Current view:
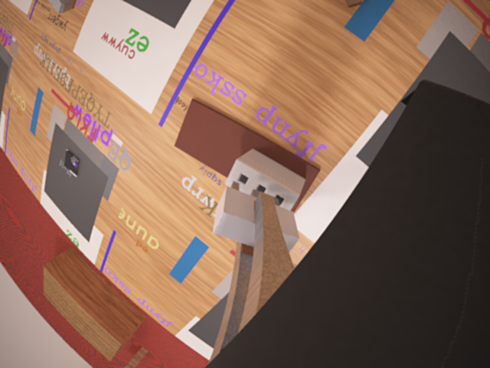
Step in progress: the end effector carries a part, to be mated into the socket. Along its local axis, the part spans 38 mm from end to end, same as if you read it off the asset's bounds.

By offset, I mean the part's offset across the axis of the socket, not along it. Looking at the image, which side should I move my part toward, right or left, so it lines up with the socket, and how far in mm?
Right, 1 mm
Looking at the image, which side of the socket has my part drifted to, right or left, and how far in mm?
Left, 1 mm
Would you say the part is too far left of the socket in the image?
Yes
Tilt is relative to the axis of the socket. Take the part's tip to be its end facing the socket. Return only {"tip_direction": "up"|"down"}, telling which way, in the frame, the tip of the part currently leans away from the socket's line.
{"tip_direction": "up"}
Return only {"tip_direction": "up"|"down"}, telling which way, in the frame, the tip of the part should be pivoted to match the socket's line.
{"tip_direction": "down"}
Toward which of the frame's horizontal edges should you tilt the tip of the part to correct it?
Toward the bottom edge
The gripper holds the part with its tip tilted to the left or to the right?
The tip is tilted to the left.
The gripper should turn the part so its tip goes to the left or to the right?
So the tip goes to the right.
